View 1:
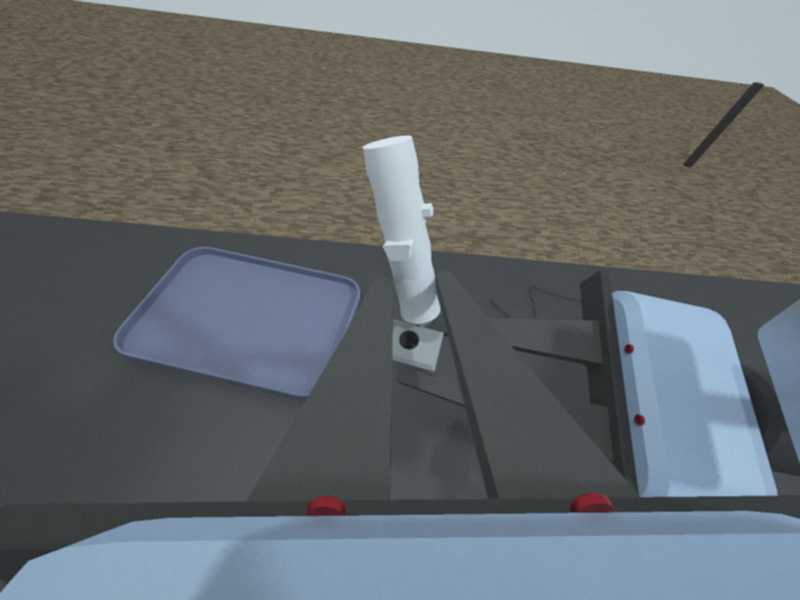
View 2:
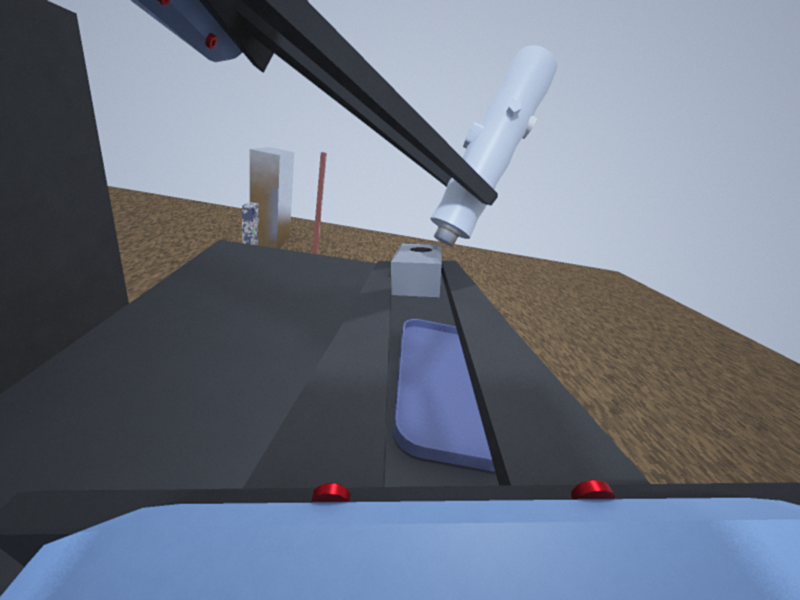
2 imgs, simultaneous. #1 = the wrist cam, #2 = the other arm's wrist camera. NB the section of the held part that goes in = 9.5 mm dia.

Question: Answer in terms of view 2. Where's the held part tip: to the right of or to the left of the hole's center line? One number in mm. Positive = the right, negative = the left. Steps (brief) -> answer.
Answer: Tip at (443, 241), hole at (421, 249)
Gap along the axis ≈ 4.7 mm
Pushed straight in, it lands at (442, 252)
Its miss has a component of 21.5 px to the right
Scale that way ≈ 2.33 px/mm
Offset = 21.5 / 2.33 = 9.2 mm
Final answer: 9.2
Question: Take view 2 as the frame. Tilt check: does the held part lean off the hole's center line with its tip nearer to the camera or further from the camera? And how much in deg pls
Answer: 21° nearer
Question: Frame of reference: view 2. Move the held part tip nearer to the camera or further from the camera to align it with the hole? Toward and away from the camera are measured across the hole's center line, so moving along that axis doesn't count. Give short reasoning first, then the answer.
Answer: View 2: tip at (443, 241), hole at (421, 249)
View 1: tip at (422, 321), hole at (409, 339)
Let g be the gap along the axis, d the offset away from view 2's camera, and s the offset to the right in view 2
s ≈ 9.3 mm
In view 2 it looks 3.6 mm out along the axis: 0.97 g + 0.23 d - 0.01 s = 3.6
In view 1 it looks 5.6 mm across the axis (right is positive): -0.99 d + 0.16 s = 5.6
Solving: g = 4.8 mm, d = -4.2 mm
Final answer: further
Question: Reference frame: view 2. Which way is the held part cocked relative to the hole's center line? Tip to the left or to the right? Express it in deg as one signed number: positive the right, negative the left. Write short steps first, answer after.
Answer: Tip at (443, 241)
50 mm back along its center line: (500, 131)
If it were straight, that would be at (451, 103)
The difference has a component of 56.1 px to the right
At about 2.64 px/mm, that's 56.1 / 2.64 = 21.2 mm
Its rear end leans asin(21.2 / 50) = 25° that way, so its tip points to the left
Final answer: -25
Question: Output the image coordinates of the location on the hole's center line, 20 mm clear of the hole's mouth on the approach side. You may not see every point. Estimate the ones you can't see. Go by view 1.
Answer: (410, 324)
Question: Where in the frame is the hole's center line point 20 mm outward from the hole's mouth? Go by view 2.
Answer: (422, 202)
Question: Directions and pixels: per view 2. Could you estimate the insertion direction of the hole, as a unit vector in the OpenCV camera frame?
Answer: [-0.01, 0.93, 0.38]
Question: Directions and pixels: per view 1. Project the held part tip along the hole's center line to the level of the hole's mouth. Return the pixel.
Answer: (421, 324)
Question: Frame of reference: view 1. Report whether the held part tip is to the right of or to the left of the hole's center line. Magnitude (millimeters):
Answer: 5.2 mm right
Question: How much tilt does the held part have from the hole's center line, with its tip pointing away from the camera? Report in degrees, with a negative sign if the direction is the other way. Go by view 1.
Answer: -28
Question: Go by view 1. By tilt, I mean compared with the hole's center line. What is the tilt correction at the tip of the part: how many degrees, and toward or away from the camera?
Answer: 28° away from the camera
